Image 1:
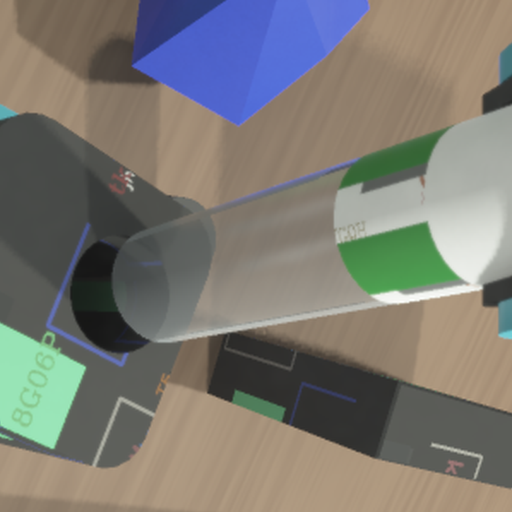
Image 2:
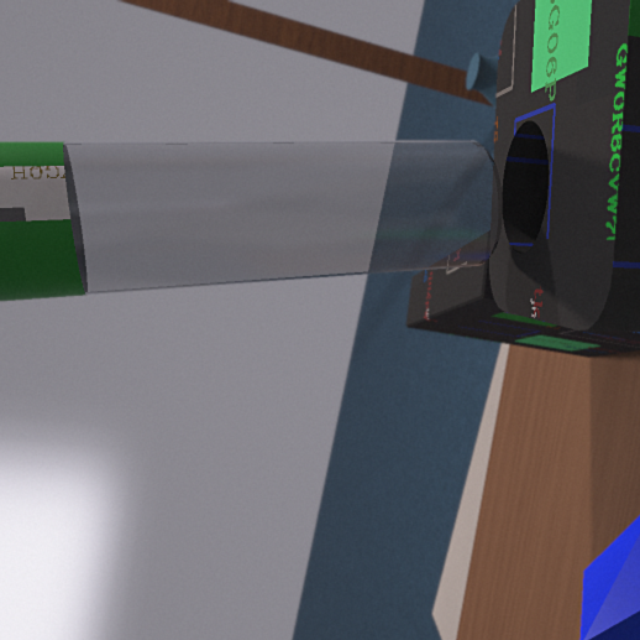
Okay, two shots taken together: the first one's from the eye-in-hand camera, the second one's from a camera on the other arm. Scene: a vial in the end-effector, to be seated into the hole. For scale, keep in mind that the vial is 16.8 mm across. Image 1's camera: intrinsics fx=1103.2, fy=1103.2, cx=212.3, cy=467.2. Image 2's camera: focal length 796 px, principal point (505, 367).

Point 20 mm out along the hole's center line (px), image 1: (199, 295)
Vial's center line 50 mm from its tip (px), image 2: (68, 220)

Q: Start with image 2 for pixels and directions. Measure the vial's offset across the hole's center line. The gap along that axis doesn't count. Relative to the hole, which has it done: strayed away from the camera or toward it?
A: away
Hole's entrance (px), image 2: (523, 188)
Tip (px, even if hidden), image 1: (158, 286)
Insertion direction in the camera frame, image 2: [0.94, -0.01, 0.34]
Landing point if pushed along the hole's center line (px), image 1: (137, 286)
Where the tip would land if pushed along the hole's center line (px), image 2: (517, 206)

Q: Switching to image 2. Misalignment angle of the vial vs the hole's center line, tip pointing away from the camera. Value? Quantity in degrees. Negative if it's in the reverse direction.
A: 5

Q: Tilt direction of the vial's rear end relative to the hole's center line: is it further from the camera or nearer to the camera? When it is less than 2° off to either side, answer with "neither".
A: Nearer
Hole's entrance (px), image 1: (121, 294)
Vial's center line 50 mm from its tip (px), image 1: (396, 226)
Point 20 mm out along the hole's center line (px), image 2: (377, 177)
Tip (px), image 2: (479, 203)

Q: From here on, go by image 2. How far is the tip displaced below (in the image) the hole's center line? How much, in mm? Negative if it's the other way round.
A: 2.5
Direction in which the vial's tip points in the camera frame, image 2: [0.91, -0.12, 0.40]

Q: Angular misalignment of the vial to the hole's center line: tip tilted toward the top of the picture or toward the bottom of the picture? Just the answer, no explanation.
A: Up

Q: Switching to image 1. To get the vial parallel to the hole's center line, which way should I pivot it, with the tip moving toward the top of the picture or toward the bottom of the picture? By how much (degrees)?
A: Up, 7°

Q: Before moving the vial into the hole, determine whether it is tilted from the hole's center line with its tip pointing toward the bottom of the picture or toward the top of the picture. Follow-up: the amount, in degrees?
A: Down, 7°
